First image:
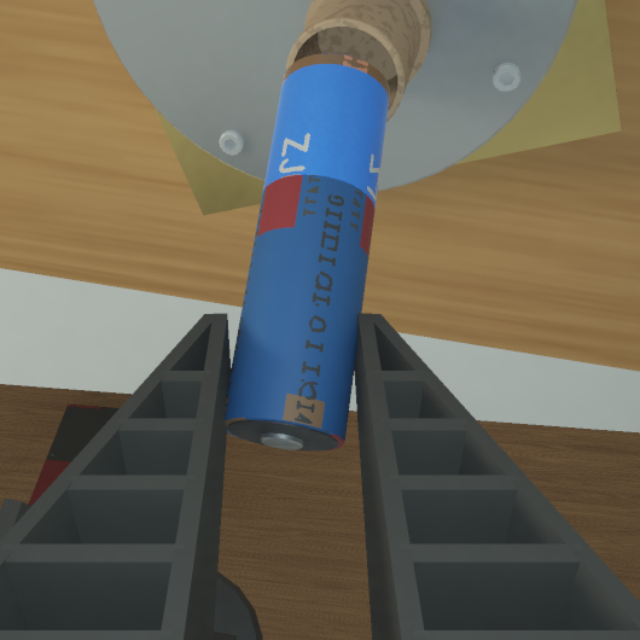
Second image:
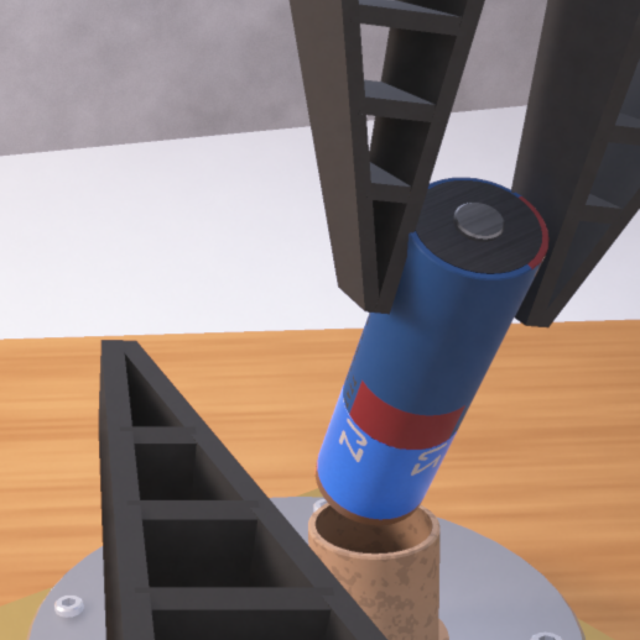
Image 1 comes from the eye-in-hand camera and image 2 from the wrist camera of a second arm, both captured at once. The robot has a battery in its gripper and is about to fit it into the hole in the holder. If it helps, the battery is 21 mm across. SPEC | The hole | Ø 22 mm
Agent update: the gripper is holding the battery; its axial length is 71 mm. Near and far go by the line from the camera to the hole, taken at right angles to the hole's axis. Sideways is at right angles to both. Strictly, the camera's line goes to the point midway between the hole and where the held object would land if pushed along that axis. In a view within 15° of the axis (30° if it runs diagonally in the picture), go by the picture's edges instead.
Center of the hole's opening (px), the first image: (344, 81)
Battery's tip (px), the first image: (336, 87)
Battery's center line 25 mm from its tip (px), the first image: (318, 200)
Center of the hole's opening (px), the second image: (373, 523)
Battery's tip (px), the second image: (369, 479)
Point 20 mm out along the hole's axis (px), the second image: (372, 431)
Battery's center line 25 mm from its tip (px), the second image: (401, 403)
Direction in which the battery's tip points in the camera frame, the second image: [-0.02, 0.59, 0.81]
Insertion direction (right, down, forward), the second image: [0.11, 0.91, 0.40]
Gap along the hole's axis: 9 mm
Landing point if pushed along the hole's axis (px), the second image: (369, 518)
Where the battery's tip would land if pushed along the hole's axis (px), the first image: (345, 70)

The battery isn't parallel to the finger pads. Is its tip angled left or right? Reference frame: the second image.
Right

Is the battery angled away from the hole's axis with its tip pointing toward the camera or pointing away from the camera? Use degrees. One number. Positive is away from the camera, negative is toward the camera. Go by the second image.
28

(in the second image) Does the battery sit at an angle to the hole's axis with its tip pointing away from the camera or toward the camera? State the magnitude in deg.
Away, 28 degrees

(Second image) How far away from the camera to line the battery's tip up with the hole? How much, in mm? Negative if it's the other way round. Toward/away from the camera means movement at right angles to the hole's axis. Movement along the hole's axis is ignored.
-2

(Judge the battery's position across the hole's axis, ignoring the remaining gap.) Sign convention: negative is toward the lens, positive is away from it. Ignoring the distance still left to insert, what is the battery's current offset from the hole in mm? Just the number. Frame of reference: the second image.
2

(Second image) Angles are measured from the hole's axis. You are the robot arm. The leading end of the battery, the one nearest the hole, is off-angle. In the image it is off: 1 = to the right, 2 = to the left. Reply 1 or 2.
2

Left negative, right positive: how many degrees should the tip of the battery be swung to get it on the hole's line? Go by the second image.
13°

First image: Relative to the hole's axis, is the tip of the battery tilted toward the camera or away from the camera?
Toward

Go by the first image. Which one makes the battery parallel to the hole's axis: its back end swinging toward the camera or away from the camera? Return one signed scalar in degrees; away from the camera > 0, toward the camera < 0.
-27
